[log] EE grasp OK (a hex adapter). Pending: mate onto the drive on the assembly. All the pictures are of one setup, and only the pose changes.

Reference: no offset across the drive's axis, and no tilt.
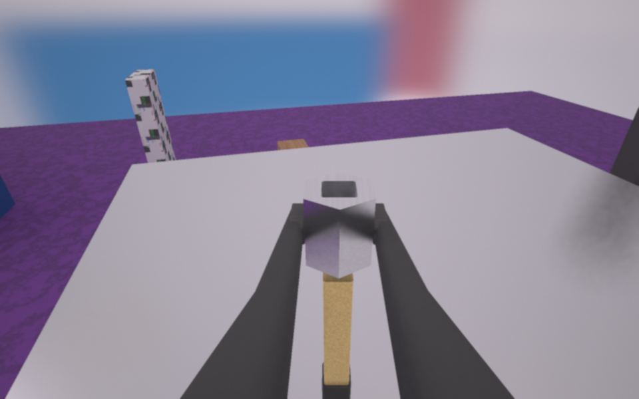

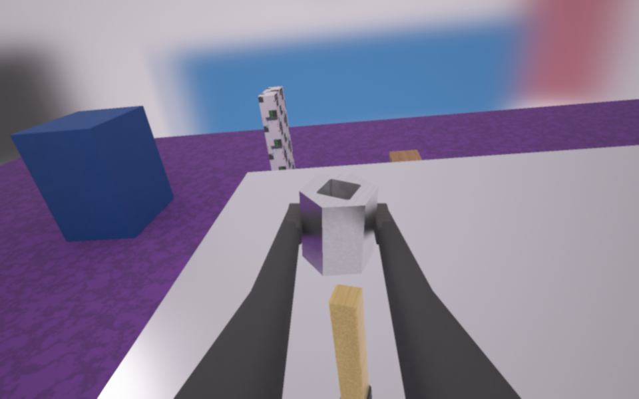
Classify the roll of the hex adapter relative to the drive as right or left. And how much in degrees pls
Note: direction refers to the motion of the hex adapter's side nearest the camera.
left, 6°
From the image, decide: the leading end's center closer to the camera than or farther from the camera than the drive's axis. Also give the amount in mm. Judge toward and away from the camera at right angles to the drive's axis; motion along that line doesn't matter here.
closer, 0.8 mm
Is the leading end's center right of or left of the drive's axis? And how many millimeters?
left, 1.5 mm
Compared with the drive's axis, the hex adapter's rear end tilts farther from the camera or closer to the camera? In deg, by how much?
closer, 3°
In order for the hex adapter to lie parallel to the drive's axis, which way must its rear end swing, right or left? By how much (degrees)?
left, 5°

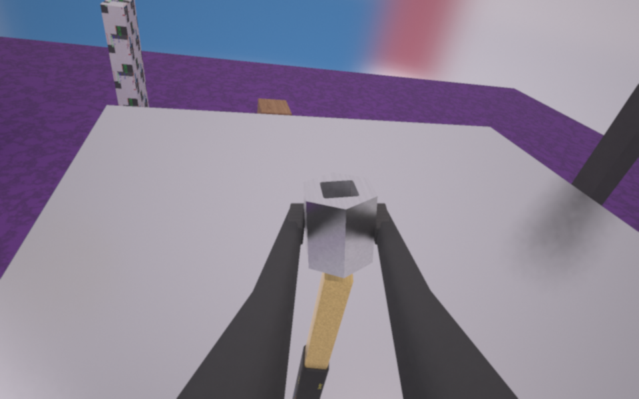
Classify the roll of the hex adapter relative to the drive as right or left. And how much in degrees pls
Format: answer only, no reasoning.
right, 8°
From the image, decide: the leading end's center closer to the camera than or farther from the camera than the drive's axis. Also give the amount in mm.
closer, 4.2 mm
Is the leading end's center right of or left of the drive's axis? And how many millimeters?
left, 2.1 mm
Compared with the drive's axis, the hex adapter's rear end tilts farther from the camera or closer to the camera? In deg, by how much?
farther, 3°
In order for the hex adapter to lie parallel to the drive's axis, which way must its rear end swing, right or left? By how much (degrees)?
right, 10°

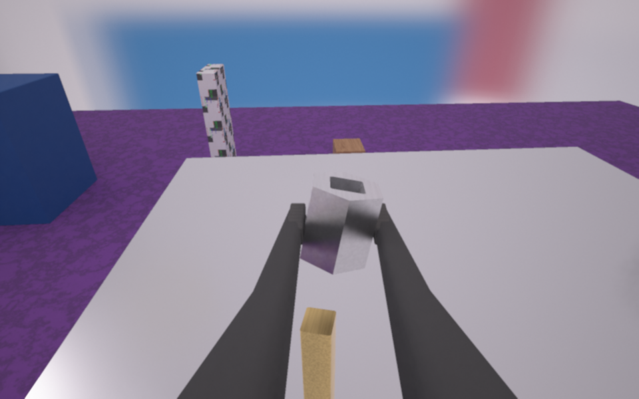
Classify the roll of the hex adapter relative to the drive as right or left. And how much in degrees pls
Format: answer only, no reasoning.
right, 10°
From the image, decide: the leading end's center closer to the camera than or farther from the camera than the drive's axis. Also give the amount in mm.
farther, 14.2 mm
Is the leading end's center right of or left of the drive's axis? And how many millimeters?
right, 5.6 mm
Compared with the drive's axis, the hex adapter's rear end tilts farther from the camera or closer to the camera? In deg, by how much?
farther, 7°
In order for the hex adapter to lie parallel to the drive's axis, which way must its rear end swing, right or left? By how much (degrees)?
left, 10°

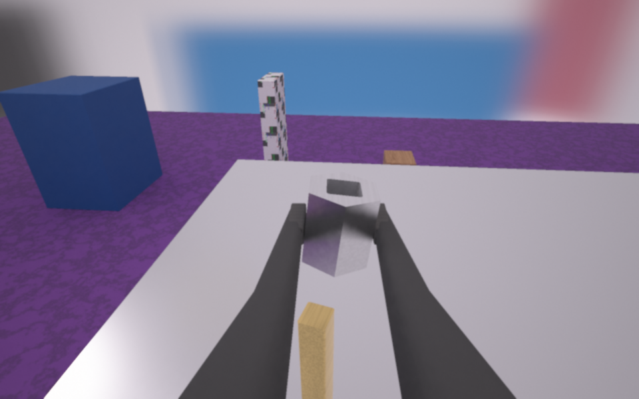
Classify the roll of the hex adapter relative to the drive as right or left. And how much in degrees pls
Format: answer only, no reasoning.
right, 19°
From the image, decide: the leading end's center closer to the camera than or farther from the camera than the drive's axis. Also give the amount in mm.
farther, 7.0 mm
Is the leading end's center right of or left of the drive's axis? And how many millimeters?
right, 7.4 mm
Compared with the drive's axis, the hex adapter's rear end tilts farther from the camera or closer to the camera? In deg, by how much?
farther, 1°
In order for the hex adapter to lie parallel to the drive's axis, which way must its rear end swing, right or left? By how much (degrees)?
left, 6°

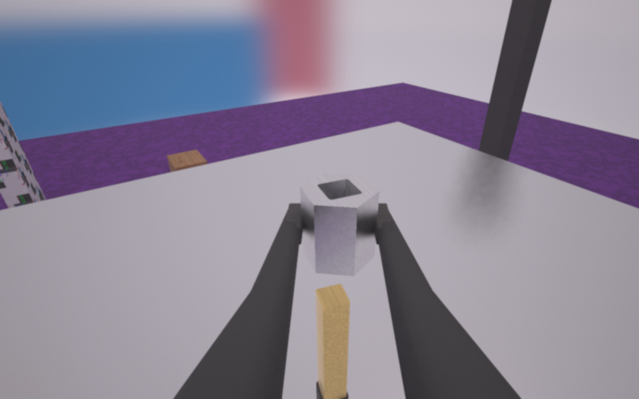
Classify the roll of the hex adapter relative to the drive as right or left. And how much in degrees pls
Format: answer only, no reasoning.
right, 5°
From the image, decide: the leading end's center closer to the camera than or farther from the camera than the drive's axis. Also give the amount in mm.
closer, 0.5 mm
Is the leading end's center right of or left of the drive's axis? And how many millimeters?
right, 2.3 mm
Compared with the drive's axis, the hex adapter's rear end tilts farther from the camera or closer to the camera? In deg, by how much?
0°
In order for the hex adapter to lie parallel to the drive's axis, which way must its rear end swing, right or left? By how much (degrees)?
0°
